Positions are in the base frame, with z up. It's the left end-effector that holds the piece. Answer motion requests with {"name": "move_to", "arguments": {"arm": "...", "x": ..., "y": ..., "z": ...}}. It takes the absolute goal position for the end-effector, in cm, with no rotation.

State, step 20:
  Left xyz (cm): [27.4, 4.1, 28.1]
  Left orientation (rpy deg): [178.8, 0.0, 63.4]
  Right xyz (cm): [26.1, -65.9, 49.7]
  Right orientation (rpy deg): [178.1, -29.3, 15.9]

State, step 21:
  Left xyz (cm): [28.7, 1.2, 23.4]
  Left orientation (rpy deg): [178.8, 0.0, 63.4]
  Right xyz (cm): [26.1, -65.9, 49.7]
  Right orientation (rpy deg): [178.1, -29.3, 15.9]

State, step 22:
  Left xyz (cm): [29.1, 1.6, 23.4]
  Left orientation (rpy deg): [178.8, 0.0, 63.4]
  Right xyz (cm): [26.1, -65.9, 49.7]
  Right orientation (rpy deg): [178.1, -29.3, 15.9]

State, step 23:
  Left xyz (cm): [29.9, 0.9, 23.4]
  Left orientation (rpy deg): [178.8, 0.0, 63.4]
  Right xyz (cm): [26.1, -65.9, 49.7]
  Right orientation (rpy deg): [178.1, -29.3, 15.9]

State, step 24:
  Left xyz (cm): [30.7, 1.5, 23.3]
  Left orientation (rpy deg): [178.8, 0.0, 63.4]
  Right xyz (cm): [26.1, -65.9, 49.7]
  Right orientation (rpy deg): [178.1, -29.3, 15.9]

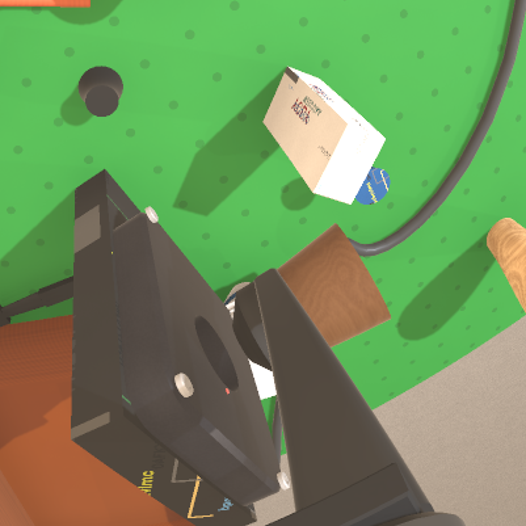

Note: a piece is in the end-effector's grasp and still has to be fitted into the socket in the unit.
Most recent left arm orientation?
[178.8, 0.0, 63.4]
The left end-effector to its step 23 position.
{"name": "move_to", "arguments": {"arm": "left", "x": 29.9, "y": 0.9, "z": 23.4}}
